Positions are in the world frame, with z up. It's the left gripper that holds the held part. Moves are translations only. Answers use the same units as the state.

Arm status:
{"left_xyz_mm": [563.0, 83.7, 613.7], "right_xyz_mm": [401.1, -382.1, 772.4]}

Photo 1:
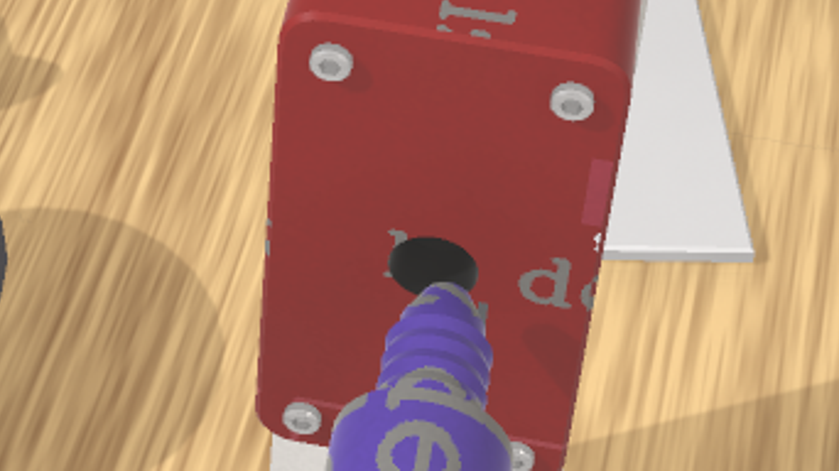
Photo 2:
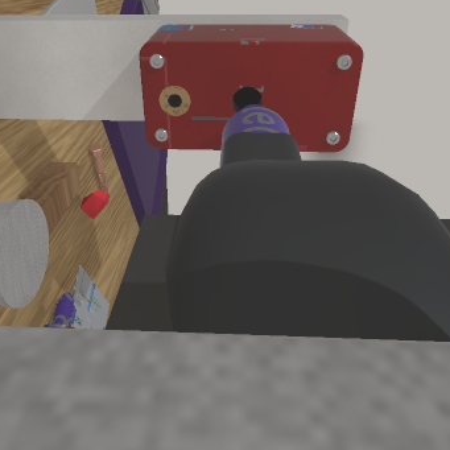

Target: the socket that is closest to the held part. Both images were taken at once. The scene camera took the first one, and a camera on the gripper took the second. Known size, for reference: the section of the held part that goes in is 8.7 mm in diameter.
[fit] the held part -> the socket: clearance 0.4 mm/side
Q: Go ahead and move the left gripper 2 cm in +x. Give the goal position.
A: [583.0, 83.7, 613.7]
